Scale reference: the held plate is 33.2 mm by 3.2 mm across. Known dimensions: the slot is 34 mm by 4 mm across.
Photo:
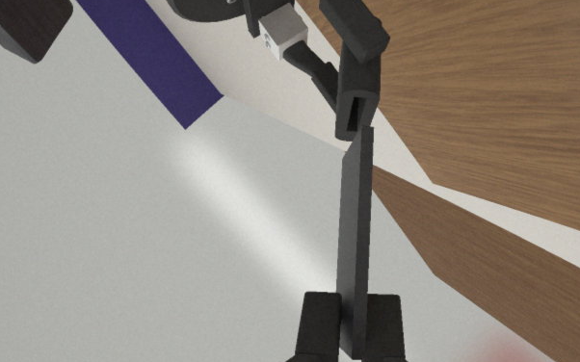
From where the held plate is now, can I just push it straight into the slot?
Not yet. Twist the held plate 5° anticlockwise, as seen from its back end. Move the held plate 0.6 mm to the left and 22.7 mm further from the camera. Then push it straight in.
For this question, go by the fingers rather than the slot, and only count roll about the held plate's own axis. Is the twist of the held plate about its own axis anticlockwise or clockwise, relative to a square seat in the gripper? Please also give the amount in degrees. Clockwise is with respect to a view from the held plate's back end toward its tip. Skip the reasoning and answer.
Clockwise, 10°
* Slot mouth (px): (355, 116)
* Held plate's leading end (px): (356, 143)
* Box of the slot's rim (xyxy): [346, 97, 366, 131]
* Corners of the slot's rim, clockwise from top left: (353, 97), (366, 97), (357, 131), (346, 131)
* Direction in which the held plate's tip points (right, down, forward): [0.04, -0.99, 0.16]
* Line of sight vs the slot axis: 70°
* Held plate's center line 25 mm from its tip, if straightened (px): (352, 231)
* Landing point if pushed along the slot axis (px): (358, 90)
